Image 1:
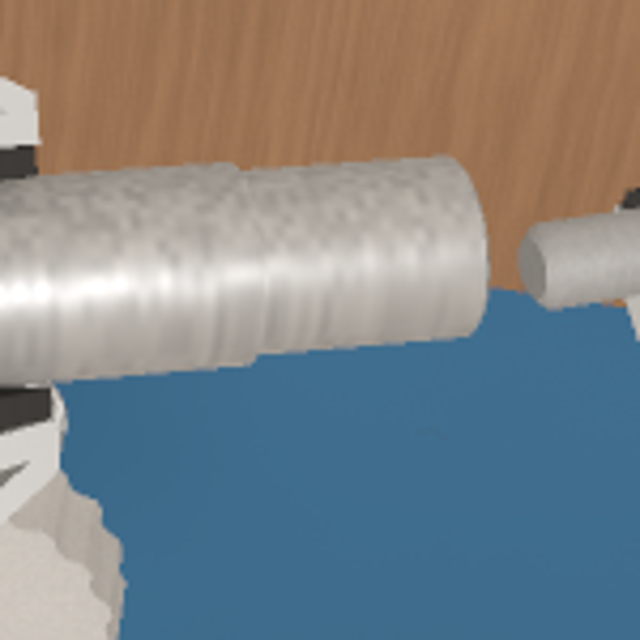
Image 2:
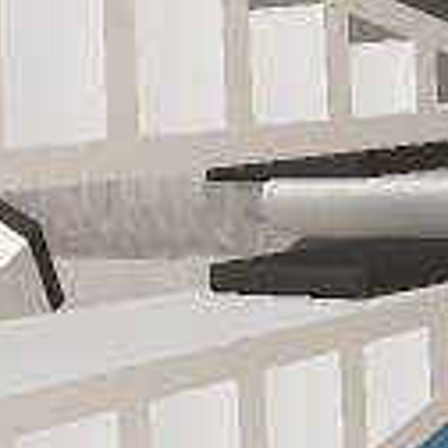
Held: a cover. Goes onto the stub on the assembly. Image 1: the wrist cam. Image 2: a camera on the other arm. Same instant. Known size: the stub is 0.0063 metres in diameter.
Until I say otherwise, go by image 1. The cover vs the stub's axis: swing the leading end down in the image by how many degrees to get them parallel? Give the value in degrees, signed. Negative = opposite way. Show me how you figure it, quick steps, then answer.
Leading end at (457, 245)
30 mm back along its center line: (49, 277)
If it were straight, that would be at (57, 307)
The difference has a component of 31.1 px up in the image
At about 14.61 px/mm, that's 31.1 / 14.61 = 2.1 mm
Its rear end leans asin(2.1 / 30) = 4° that way, so its leading end points down in the image
Answer: -4

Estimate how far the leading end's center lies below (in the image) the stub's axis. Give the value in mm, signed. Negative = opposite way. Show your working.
Leading end at (457, 245), stub at (532, 268)
Gap along the axis ≈ 5.4 mm
Pushed straight on, it lands at (524, 235)
Its miss has a component of 33.9 px up in the image
Scale that way ≈ 13.97 px/mm
Offset = 33.9 / 13.97 = 2.4 mm
Answer: -2.4

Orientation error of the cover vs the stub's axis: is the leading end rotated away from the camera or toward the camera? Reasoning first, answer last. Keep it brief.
If it were straight, the cover would be seen about 66° from end-on
It's seen about 70° from end-on
Its rear end leans 70 - 66 = 4° away from the camera, so its leading end points toward the camera
Answer: toward

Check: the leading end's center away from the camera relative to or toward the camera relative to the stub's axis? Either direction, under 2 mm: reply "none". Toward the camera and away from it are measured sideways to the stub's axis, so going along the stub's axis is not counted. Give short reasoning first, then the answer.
Image 1: leading end at (457, 245), stub at (532, 268)
Image 2: leading end at (264, 185), stub at (283, 200)
Let g be the gap along the axis, d the offset away from image 1's camera, and s the offset downward in image 1
s ≈ -2.4 mm
In image 1 it looks 4.9 mm out along the axis: 0.9 g + 0.43 d = 4.9
In image 2 it looks 1.8 mm out along the axis: 0.62 g - 0.5 d + 0.6 s = 1.8
Solving: g = 5.4 mm, d = 0.2 mm
Answer: none
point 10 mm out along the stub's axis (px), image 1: (405, 288)
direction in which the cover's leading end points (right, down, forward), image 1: [0.98, -0.05, 0.17]
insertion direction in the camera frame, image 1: [0.96, -0.11, 0.24]
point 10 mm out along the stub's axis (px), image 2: (214, 200)
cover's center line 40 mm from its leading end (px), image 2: (60, 189)
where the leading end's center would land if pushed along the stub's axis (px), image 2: (301, 184)

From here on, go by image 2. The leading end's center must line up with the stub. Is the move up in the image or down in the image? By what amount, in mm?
down, 1.3 mm

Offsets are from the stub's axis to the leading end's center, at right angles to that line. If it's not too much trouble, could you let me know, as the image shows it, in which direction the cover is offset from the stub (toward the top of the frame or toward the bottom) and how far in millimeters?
Toward the top of the frame, 1.3 mm

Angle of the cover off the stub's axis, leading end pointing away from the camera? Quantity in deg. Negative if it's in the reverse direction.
-5

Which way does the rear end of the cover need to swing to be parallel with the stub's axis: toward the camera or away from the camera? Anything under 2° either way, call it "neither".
toward
